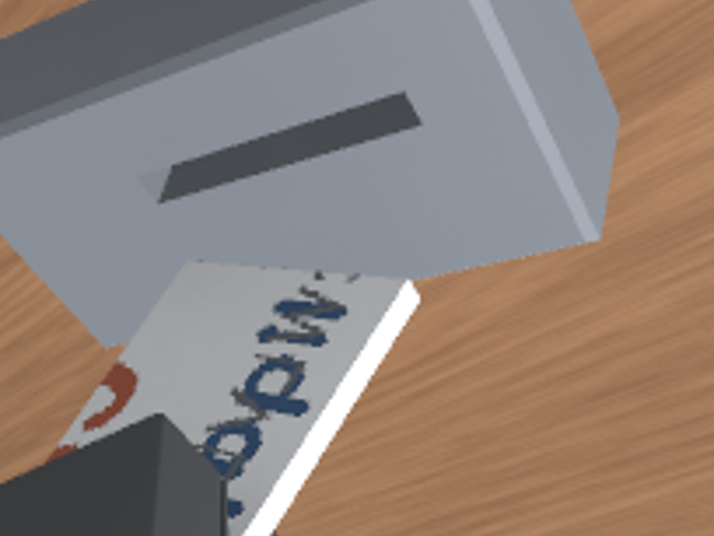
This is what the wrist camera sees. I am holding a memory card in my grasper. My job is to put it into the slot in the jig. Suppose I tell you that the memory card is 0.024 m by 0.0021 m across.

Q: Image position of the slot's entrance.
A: (270, 152)
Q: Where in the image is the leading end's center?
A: (295, 276)
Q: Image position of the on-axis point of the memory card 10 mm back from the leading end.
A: (229, 375)
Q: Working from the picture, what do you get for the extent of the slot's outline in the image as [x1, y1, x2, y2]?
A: [135, 91, 422, 204]
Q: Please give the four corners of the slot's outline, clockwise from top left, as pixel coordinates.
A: (135, 176), (404, 91), (422, 125), (157, 204)
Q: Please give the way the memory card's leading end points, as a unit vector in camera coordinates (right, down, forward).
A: [0.53, -0.81, 0.24]
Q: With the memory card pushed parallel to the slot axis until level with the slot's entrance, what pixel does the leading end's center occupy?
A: (319, 199)
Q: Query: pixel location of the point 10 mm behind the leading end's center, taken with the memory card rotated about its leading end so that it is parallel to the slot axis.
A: (265, 376)
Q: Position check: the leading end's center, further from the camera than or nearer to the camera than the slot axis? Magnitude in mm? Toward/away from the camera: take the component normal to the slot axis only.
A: 3.3 mm further
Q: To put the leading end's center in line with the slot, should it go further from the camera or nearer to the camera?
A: Nearer
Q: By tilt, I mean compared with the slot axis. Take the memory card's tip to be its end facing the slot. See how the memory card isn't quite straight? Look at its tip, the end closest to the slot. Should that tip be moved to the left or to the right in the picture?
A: Left
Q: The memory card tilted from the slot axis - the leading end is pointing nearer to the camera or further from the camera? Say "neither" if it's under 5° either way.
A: Nearer
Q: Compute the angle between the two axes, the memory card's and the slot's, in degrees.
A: 20
